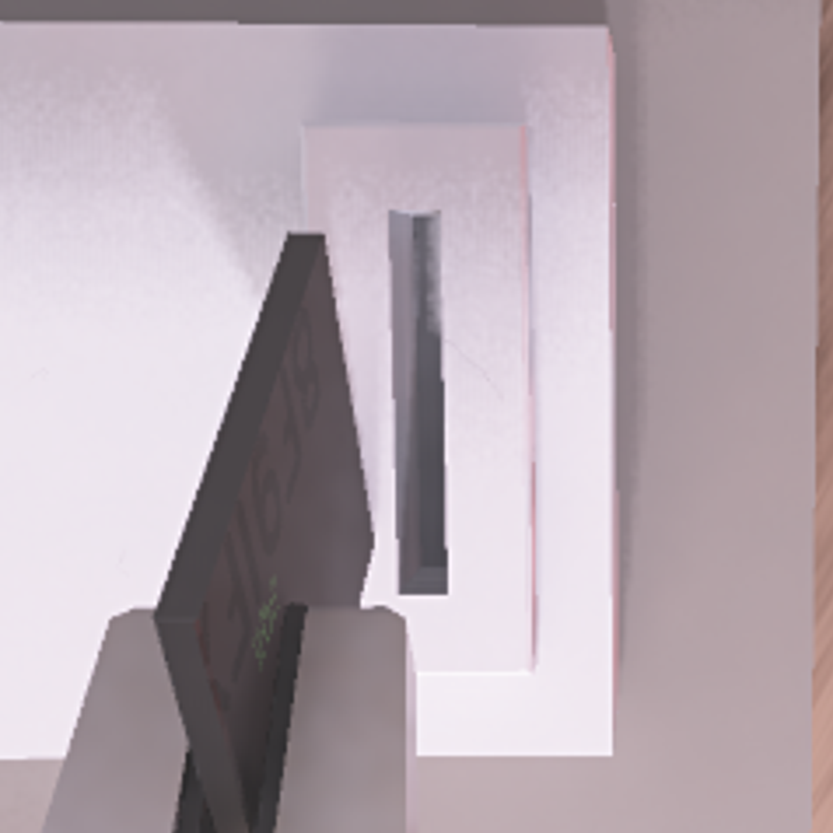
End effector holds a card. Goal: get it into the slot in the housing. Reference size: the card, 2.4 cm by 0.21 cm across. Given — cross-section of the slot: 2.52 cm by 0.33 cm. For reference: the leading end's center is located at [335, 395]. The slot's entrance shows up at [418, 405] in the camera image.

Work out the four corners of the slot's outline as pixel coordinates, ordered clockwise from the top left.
[388, 209], [440, 209], [448, 595], [397, 595]
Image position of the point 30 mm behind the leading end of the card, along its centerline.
[229, 761]
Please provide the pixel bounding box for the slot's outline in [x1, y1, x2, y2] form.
[388, 209, 448, 595]
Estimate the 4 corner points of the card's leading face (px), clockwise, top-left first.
[288, 229], [324, 230], [375, 539], [344, 539]
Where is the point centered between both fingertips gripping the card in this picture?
[268, 627]
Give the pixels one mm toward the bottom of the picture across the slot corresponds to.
15.3
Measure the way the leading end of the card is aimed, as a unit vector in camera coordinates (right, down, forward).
[0.03, -0.69, 0.72]
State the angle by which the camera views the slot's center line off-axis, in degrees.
8°
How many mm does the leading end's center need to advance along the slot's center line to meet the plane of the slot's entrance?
Unclear when looking along the axis: roughly 1 to 15 mm. A look from the side would settle it.
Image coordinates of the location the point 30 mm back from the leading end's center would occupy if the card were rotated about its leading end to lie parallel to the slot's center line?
[227, 436]
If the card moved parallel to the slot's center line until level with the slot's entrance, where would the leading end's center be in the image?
[352, 389]
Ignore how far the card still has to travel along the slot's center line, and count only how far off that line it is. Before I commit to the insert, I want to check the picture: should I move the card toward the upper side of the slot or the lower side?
Move it toward the lower side in the picture.
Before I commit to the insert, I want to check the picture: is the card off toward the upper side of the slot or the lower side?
It's off toward the upper side in the picture.
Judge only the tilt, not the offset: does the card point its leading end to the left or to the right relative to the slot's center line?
right
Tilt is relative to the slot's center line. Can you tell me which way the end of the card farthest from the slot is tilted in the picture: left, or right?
Left
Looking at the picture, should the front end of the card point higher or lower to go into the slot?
lower
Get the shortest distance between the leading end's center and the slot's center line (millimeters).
4.4 mm
